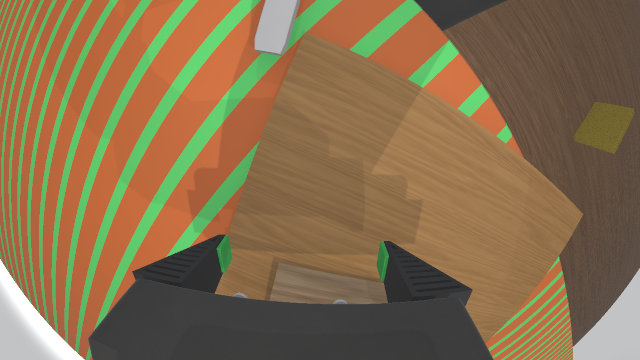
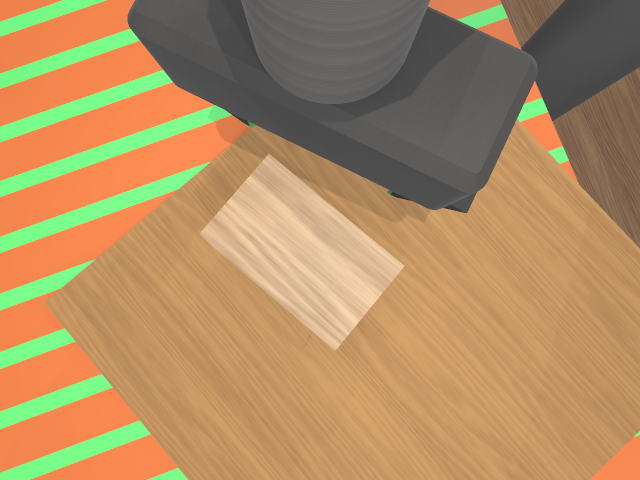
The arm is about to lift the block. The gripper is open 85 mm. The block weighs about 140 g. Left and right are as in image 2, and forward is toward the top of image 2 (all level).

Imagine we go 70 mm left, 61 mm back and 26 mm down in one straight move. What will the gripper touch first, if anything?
The block
